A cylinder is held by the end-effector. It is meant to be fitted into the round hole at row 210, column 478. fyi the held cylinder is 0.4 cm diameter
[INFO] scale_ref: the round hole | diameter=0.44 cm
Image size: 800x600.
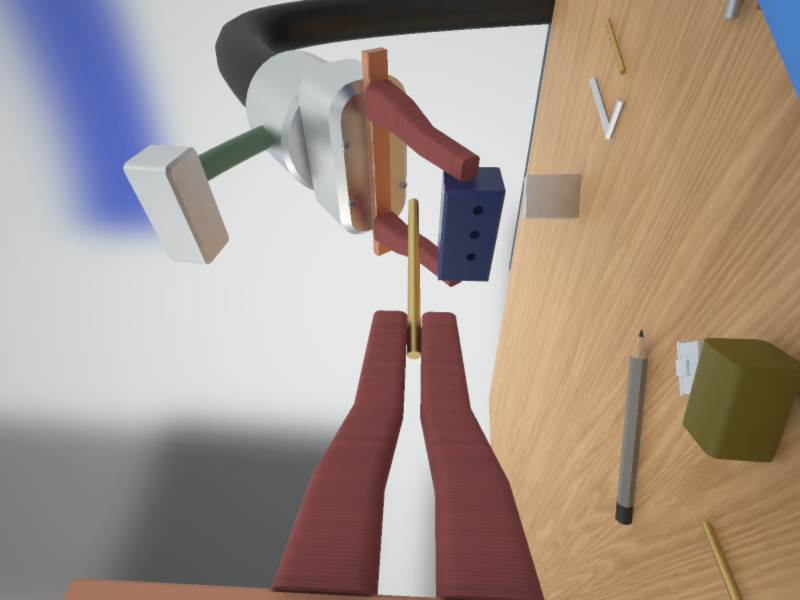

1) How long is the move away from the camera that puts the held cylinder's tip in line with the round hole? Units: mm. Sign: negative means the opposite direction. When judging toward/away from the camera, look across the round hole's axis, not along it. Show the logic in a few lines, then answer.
Tip at (413, 202), round hole at (478, 210)
Gap along the axis ≈ 7.4 mm
Pushed straight in, it lands at (413, 192)
Its miss has a component of 23.8 px towards the camera
Scale that way ≈ 2.17 px/mm
Offset = 23.8 / 2.17 = 11.0 mm
Answer: +11.0
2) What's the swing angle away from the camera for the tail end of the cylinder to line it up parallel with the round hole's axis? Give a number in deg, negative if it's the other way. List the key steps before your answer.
Tip at (413, 202)
50 mm back along its center line: (413, 301)
If it were straight, that would be at (409, 291)
The difference has a component of 11.0 px away from the camera
At about 2.38 px/mm, that's 11.0 / 2.38 = 4.6 mm
Its tail end leans asin(4.6 / 50) = 5° that way, so its tip points towards the camera
Answer: -5
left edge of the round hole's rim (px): (472, 211)
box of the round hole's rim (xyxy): [472, 205, 483, 215]
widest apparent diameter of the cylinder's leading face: 10 px
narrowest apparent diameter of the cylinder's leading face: 9 px
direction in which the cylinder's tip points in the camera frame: [0.02, -0.76, 0.65]
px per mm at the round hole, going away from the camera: 2.1
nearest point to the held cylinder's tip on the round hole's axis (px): (479, 220)
